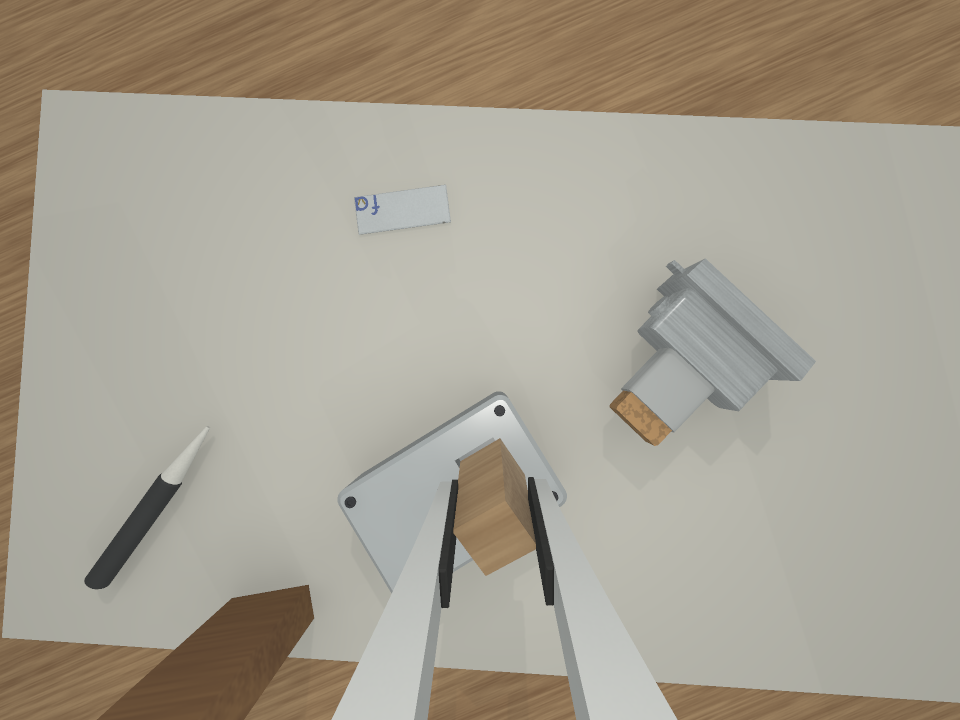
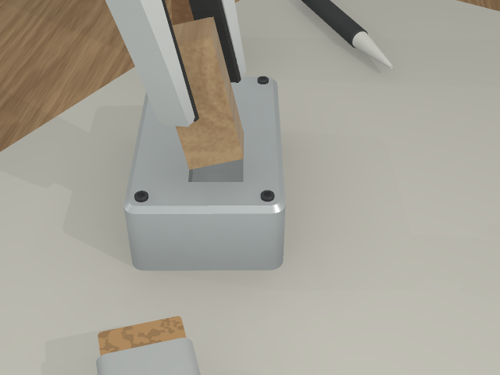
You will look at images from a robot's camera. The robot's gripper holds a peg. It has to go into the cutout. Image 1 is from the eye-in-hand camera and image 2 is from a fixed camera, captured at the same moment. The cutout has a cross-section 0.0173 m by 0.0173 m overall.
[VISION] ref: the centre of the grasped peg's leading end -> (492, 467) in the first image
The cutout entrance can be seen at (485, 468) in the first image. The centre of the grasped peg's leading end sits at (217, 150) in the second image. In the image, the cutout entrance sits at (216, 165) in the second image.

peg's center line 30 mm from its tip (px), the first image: (494, 518)
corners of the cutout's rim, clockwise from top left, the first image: (454, 460), (493, 437), (516, 475), (478, 499)
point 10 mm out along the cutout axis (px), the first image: (485, 475)
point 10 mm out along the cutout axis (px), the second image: (215, 139)
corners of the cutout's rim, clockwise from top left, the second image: (191, 149), (243, 148), (243, 181), (188, 182)
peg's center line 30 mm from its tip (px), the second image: (191, 61)
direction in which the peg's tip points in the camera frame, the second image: [0.22, 0.82, 0.52]
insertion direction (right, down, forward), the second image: [0.00, 0.77, 0.64]
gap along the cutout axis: 8.3 mm
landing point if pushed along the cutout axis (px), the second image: (217, 171)
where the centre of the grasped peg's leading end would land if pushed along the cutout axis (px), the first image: (492, 462)
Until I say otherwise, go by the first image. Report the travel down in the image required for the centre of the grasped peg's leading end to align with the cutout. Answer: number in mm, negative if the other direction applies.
2.2
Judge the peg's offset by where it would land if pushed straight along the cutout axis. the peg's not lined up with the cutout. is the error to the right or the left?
to the right
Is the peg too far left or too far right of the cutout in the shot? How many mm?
Right, 2.6 mm
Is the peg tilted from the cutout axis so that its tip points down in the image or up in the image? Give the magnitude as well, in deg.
up, 15°
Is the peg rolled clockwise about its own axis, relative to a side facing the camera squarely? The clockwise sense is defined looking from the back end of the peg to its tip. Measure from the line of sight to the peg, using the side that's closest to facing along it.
no
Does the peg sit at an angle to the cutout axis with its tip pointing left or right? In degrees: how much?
0°
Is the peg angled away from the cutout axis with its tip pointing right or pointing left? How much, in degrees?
0°
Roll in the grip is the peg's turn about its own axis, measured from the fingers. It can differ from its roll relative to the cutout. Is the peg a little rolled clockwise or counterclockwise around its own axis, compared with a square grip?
counterclockwise
